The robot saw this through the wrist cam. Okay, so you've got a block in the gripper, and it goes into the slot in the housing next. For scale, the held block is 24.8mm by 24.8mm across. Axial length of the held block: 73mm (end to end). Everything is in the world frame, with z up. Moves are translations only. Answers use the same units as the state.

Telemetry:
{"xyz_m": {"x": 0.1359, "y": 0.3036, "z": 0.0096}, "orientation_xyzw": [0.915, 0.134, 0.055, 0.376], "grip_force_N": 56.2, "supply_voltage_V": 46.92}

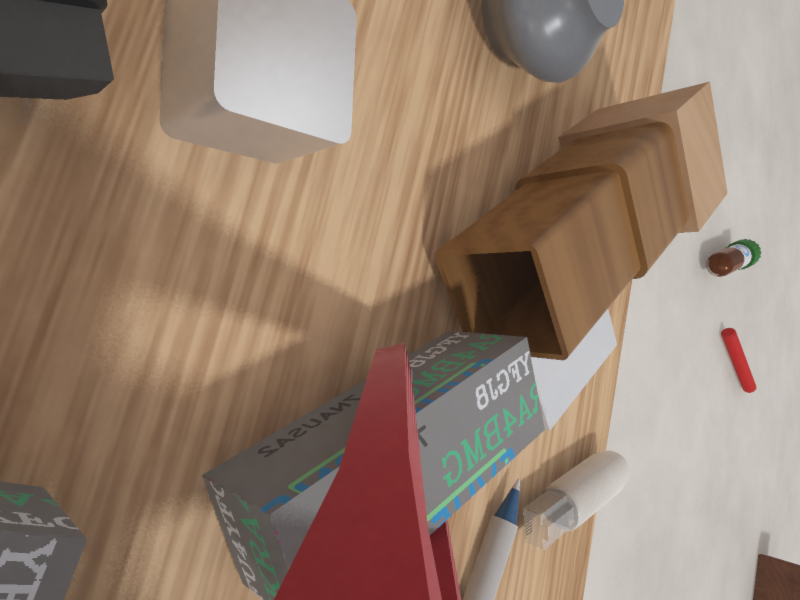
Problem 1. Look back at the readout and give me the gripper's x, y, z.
{"x": 0.1359, "y": 0.3036, "z": 0.0096}
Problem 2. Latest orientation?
[0.915, 0.134, 0.055, 0.376]
